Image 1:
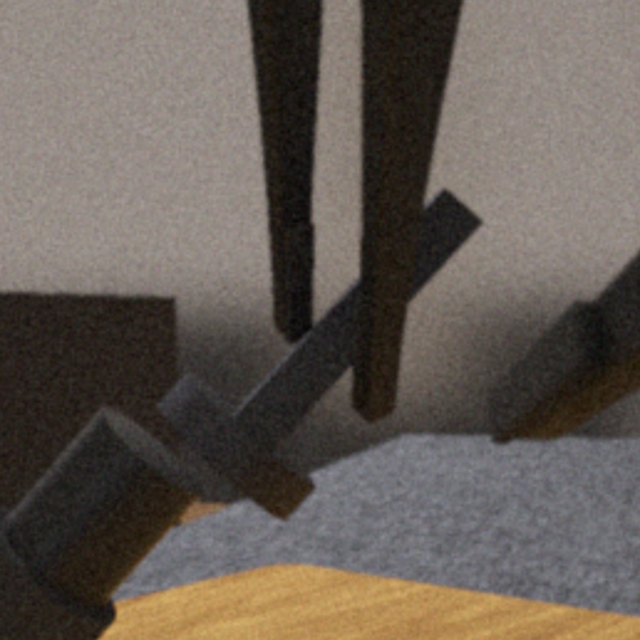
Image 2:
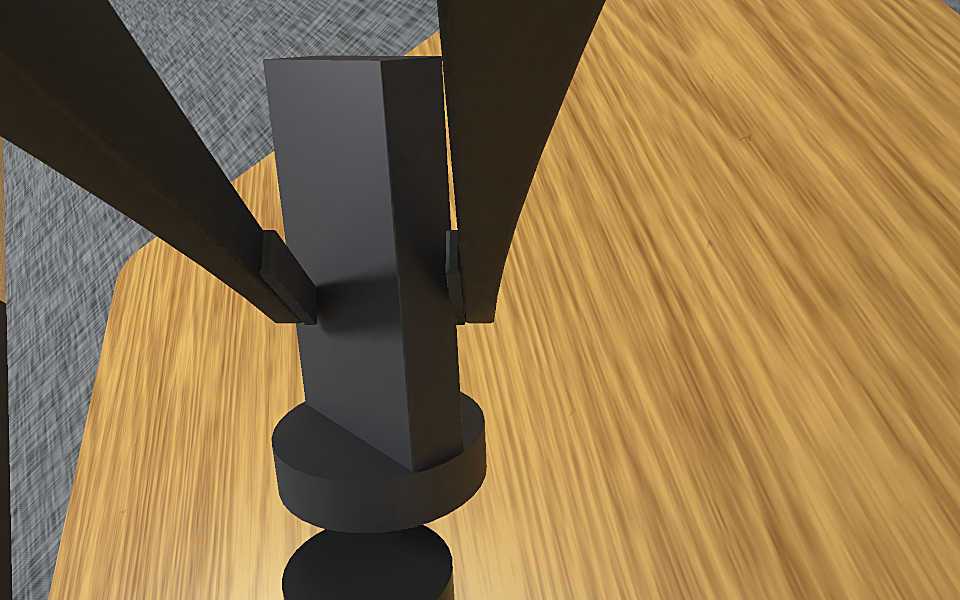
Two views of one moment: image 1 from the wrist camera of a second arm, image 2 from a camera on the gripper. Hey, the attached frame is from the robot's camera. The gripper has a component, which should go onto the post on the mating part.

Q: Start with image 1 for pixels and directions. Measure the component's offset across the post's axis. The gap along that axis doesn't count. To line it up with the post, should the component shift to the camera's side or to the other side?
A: the camera's side
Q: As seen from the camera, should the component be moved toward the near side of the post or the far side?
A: near
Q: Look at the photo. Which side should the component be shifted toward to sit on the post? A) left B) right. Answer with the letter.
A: A
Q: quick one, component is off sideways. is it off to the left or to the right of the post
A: to the right
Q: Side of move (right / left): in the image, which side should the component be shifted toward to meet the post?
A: Left
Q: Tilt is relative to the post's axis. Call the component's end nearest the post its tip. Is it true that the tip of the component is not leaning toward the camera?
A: No
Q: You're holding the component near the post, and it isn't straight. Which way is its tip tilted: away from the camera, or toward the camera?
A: toward
